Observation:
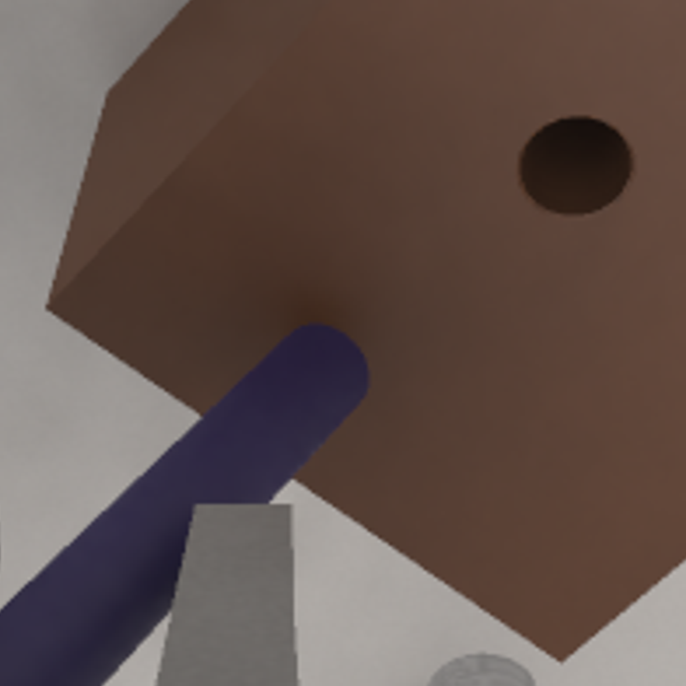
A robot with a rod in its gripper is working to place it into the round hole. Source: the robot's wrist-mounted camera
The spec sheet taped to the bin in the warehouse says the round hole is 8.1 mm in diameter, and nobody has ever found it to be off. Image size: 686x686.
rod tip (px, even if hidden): [327, 365]
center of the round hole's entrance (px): [576, 168]
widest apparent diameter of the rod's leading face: 81 px
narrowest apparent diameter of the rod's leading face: 65 px
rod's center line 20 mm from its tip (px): [203, 492]
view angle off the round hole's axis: 29 deg
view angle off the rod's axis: 36 deg
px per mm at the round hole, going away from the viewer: 12.1
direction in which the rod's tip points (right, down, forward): [0.39, -0.36, 0.85]
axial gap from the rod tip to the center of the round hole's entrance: 2 mm
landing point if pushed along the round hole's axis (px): [328, 347]
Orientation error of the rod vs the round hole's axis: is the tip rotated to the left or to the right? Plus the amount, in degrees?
22 deg right
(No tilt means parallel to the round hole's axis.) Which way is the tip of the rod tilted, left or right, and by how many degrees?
Right, 22 degrees
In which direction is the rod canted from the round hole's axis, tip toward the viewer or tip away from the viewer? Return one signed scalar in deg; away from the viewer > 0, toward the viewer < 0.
+8
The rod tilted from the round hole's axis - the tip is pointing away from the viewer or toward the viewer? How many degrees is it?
8 deg away
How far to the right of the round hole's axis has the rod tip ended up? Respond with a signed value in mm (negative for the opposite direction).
-19
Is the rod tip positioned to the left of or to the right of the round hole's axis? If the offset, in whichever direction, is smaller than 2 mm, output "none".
left
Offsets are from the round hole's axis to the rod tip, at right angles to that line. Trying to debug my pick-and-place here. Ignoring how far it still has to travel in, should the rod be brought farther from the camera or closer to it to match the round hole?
Closer
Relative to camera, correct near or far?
Near
